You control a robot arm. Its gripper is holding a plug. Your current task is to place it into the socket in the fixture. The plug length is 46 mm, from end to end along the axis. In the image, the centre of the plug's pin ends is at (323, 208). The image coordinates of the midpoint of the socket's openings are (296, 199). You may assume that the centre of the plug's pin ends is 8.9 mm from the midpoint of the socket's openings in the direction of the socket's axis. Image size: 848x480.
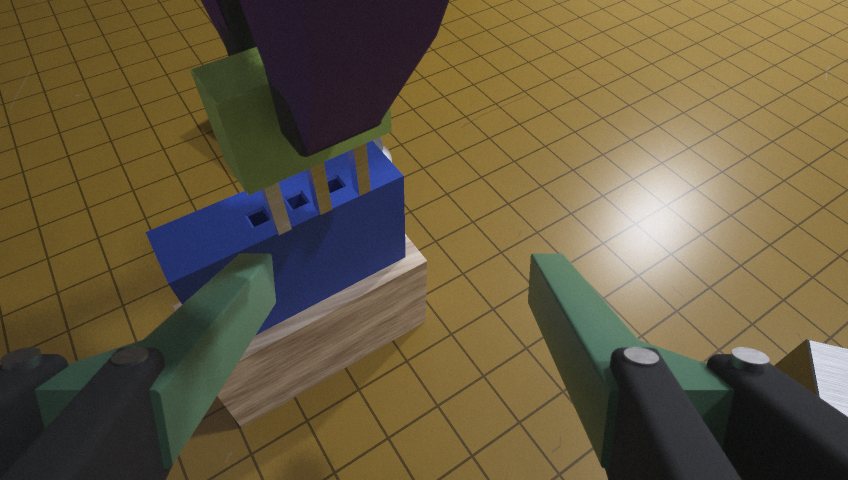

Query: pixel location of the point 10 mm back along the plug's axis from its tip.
(317, 181)

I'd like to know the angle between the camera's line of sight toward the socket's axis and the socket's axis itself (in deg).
44 degrees

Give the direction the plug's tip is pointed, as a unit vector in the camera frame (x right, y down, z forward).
[-0.01, 0.62, 0.79]

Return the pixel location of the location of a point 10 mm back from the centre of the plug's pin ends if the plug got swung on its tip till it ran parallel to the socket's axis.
(317, 181)

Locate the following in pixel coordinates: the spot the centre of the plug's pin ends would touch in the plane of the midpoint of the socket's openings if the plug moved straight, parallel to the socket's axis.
(327, 229)

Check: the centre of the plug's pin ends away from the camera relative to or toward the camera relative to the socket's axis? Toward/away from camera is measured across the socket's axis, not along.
toward

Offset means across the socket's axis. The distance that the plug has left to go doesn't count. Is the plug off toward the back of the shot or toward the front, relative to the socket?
Toward the front

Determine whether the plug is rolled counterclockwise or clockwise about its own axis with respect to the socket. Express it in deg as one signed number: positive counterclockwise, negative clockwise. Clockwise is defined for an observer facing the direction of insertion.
+2

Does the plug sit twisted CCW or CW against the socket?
It sits twisted 2° CCW.

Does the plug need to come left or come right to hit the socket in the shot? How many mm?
Left, 6.7 mm

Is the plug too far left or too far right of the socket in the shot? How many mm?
Right, 6.7 mm

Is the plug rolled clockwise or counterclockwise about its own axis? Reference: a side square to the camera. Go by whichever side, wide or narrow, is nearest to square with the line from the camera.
counterclockwise
